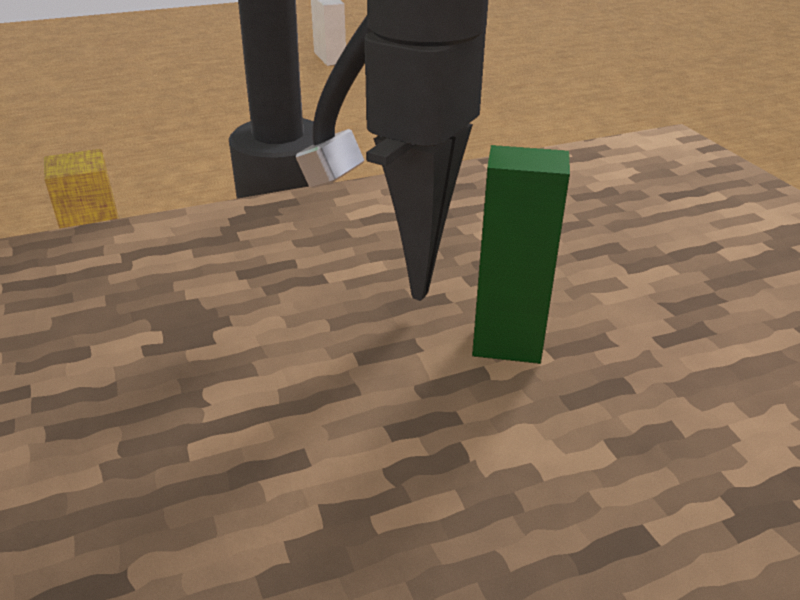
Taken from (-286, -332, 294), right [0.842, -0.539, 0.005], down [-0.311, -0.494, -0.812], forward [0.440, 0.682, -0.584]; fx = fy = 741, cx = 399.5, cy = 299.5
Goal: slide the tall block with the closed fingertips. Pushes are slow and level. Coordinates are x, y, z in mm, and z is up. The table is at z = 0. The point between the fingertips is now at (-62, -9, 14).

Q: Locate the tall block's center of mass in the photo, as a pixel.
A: (517, 260)

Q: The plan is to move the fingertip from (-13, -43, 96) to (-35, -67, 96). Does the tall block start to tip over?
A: Yes
